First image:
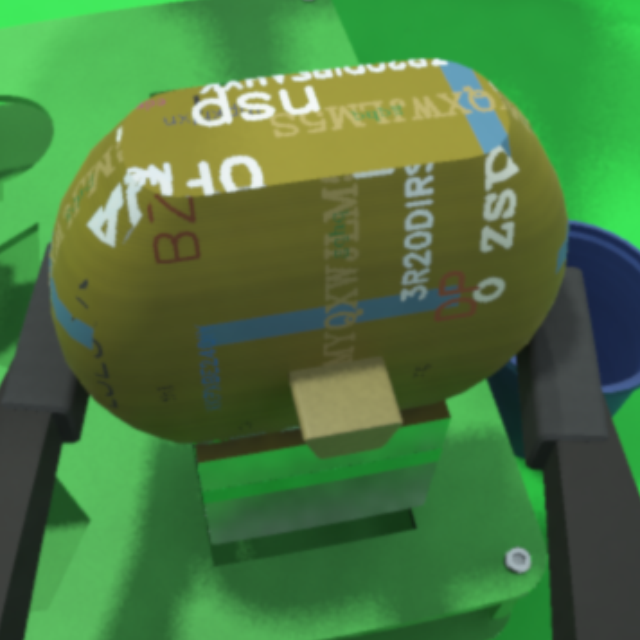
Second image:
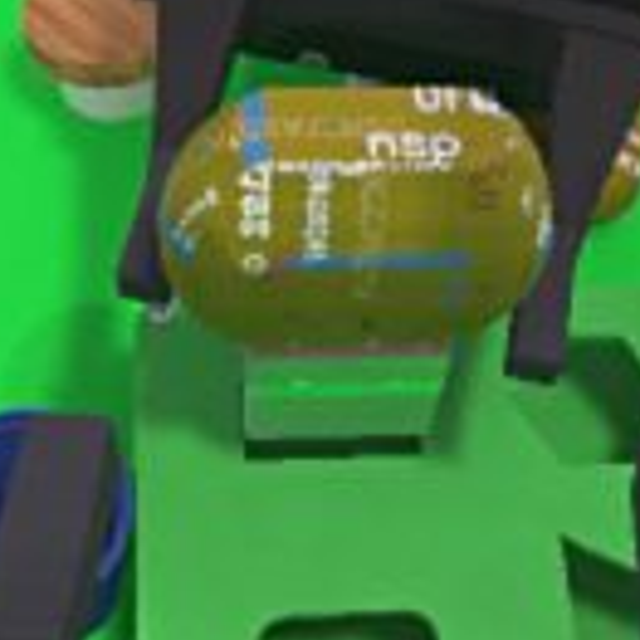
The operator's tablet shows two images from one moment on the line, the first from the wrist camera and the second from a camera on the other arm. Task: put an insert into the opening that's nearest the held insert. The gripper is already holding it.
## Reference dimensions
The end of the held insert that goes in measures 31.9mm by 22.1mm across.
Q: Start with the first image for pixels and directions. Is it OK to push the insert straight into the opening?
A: Yes. It's lined up and straight, so guide it straight in.
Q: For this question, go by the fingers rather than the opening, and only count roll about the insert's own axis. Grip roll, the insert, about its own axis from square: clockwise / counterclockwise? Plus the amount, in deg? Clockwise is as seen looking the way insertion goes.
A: 15 degrees counterclockwise
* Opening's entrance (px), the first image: [302, 484]
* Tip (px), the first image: [303, 464]
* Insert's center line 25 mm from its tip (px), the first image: [307, 377]
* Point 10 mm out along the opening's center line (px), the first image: [303, 456]
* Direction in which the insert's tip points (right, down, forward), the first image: [0.03, 0.60, 0.80]
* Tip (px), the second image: [331, 384]
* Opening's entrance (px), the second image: [329, 404]
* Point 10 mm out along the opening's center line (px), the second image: [333, 376]
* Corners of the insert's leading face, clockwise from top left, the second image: [244, 337], [409, 333], [421, 434], [250, 439]
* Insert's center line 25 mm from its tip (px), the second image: [343, 307]
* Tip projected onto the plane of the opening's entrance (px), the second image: [329, 404]
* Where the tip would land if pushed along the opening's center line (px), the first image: [302, 484]
